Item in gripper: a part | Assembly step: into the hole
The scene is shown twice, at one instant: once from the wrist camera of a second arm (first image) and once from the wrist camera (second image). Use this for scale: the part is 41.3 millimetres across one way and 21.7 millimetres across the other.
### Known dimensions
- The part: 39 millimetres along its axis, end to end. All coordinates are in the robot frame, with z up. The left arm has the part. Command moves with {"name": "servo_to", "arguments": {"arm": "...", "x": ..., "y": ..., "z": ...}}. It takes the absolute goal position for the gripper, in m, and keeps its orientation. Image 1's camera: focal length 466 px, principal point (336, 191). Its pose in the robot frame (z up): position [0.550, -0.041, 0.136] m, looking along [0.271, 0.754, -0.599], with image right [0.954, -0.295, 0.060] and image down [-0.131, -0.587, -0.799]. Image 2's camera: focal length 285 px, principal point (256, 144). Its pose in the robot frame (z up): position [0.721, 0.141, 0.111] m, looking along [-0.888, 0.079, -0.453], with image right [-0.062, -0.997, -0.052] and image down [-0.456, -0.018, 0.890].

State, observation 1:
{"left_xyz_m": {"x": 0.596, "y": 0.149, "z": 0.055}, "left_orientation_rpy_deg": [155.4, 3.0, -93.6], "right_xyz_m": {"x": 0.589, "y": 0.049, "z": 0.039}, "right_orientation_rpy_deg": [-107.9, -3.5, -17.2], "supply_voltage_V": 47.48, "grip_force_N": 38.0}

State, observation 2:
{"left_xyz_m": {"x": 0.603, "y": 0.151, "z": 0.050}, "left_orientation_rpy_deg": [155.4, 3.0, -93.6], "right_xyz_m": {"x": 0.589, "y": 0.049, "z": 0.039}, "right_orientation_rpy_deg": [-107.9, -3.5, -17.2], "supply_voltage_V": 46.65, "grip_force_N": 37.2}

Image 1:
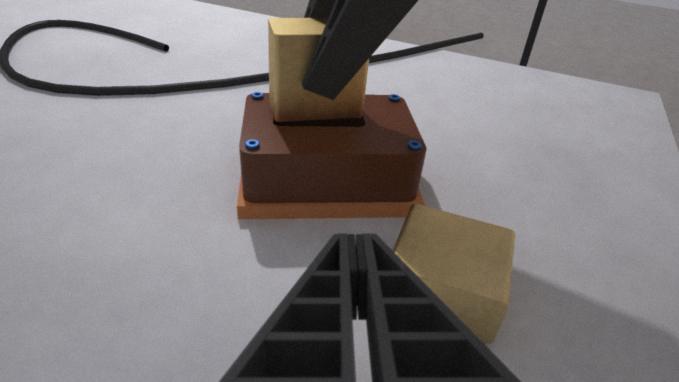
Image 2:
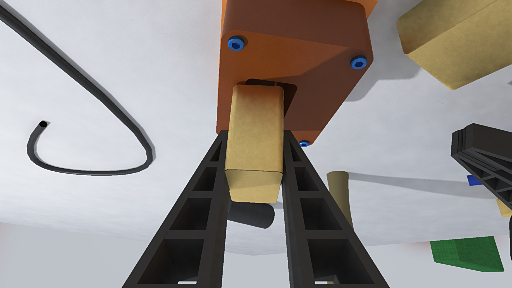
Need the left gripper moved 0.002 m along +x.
{"name": "servo_to", "arguments": {"arm": "left", "x": 0.605, "y": 0.151, "z": 0.050}}

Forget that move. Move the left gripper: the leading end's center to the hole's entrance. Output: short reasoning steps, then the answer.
Now at {"x": 0.603, "y": 0.151, "z": 0.050}
Move by {"x": 0.001, "y": -0.003, "z": -0.001}
x: 0.603 + 0.001 = 0.604
y: 0.151 - 0.003 = 0.148
z: 0.050 - 0.001 = 0.049
Answer: {"name": "servo_to", "arguments": {"arm": "left", "x": 0.604, "y": 0.148, "z": 0.049}}

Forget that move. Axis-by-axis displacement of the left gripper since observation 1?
{"x": 0.007, "y": 0.002, "z": -0.005}
